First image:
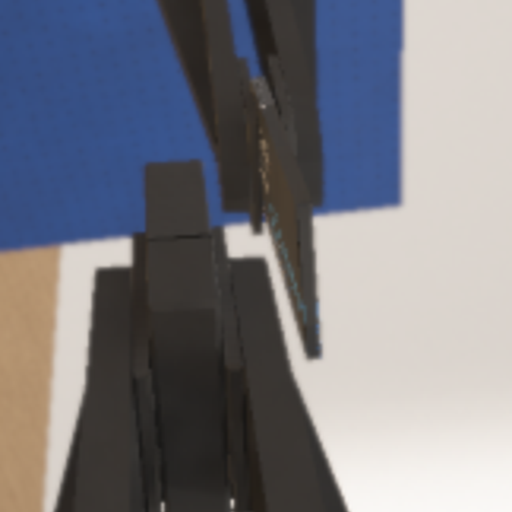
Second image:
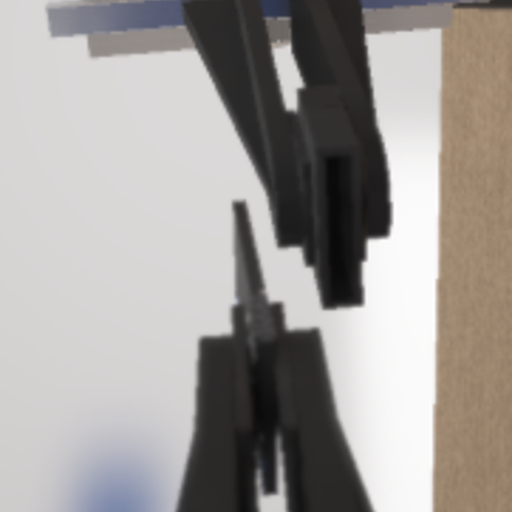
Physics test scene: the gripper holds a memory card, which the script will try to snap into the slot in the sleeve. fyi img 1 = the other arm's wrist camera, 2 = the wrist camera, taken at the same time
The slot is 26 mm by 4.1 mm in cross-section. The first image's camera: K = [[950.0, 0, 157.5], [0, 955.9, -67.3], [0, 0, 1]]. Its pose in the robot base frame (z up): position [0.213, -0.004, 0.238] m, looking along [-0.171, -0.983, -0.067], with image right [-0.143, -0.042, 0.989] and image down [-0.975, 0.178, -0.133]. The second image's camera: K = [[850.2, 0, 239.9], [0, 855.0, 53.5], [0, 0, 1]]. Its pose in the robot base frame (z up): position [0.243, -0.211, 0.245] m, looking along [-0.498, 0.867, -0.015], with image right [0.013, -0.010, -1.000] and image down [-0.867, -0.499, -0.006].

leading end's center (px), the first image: (309, 284)
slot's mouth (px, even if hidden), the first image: (180, 263)
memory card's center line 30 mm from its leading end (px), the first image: (265, 152)
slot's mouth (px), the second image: (340, 230)
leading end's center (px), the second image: (241, 267)
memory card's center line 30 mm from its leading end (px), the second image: (267, 408)
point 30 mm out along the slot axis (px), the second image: (381, 364)
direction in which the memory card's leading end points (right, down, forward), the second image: [-0.11, -0.34, 0.93]
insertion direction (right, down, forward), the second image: [-0.06, -0.35, 0.94]
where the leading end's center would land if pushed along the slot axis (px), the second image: (241, 266)
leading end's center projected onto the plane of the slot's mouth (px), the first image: (309, 286)

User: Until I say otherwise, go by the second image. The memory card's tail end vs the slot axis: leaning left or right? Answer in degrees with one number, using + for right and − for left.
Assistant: 3

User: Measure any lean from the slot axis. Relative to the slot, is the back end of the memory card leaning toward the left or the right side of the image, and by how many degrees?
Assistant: Toward the right side, 3 degrees

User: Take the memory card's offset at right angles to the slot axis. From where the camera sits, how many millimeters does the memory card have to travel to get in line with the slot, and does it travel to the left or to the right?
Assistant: 16 mm, to the right

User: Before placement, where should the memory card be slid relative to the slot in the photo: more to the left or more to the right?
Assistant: It should be slid more to the right.

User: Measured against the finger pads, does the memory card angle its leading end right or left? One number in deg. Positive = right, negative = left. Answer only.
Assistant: -4

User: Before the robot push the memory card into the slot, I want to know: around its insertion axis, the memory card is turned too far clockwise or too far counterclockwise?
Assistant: Too far clockwise

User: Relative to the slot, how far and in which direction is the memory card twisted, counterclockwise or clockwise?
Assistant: It's twisted 3° clockwise.

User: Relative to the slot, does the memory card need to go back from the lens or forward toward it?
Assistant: Forward toward the lens, 3 mm.

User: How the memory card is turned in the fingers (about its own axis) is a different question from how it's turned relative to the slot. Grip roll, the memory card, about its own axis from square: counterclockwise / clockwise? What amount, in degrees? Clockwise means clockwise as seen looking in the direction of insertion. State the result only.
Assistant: clockwise, 3 deg
